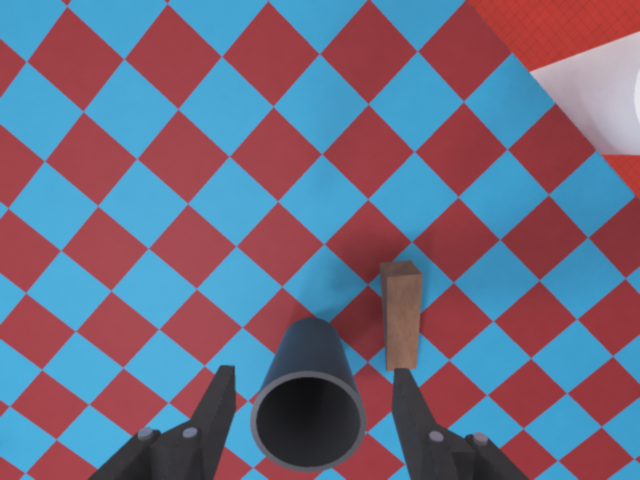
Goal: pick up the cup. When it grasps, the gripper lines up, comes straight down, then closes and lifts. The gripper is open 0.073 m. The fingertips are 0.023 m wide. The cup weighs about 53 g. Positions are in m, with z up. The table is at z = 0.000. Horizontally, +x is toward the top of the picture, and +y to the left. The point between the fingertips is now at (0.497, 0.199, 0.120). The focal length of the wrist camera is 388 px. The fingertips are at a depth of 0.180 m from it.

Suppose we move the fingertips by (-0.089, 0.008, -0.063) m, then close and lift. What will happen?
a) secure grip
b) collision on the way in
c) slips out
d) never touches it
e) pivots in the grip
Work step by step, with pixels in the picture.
Open fingertips: (249, 449) and (358, 451)
Their height above the table: 0.057 m
Way in: clear.
Between the pads: nothing. They close 0.003 m to the side of it.
Answer: d
